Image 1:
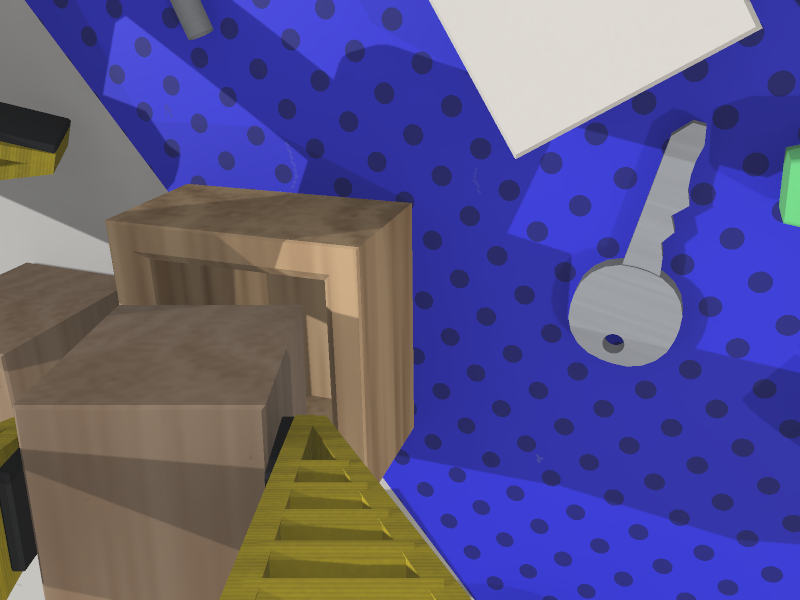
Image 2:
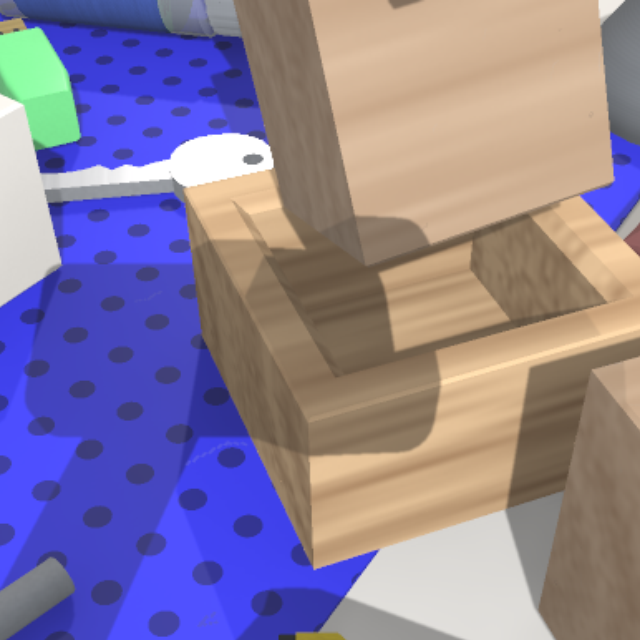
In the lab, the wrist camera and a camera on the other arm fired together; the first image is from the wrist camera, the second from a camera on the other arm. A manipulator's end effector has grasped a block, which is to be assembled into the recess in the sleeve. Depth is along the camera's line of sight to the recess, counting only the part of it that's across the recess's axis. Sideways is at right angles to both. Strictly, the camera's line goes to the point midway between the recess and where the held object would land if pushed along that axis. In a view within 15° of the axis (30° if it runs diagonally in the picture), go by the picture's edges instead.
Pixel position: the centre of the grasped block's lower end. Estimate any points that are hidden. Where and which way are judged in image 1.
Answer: (217, 387)
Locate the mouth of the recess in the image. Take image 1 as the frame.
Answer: (237, 362)
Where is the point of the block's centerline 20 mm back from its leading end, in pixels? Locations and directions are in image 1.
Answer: (190, 440)
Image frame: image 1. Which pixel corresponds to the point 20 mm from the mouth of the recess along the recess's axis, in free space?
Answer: (176, 416)
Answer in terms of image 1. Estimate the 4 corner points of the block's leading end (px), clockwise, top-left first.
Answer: (122, 306), (299, 306), (306, 463), (140, 463)
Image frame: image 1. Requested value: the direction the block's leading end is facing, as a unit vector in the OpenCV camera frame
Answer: [0.00, -0.31, 0.95]
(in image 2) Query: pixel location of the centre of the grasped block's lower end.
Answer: (436, 198)
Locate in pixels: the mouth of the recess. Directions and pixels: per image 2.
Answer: (420, 244)
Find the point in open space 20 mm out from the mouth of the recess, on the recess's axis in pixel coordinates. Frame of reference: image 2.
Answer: (429, 104)
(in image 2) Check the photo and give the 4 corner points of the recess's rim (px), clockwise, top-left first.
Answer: (248, 202), (481, 149), (611, 290), (344, 363)
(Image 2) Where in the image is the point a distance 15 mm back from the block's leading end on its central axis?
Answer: (416, 78)
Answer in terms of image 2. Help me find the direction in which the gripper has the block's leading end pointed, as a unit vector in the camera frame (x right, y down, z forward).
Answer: [0.22, 0.84, 0.50]
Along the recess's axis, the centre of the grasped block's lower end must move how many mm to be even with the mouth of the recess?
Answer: 6.8 mm
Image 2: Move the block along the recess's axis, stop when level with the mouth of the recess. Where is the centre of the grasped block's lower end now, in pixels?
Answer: (433, 242)
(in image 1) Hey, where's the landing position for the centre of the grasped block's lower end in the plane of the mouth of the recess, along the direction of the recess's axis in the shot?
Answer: (236, 370)
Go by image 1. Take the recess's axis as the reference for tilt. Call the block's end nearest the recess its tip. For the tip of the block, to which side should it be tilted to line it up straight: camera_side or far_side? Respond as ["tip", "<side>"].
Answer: ["tip", "camera_side"]
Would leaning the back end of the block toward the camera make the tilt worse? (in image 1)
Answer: Yes
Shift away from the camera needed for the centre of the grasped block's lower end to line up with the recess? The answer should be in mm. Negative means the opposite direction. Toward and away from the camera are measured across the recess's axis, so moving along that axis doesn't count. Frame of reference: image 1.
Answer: -1.4
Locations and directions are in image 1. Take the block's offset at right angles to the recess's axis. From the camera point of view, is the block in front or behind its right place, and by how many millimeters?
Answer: Behind, 1.4 mm
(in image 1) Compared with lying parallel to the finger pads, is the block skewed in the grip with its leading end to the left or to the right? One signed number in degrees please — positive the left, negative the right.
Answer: 0
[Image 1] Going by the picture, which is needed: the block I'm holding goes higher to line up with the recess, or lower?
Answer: higher
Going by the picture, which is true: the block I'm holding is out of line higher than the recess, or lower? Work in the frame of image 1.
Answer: lower
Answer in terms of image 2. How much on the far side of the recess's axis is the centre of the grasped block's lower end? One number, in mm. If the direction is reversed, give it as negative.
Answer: 0.5
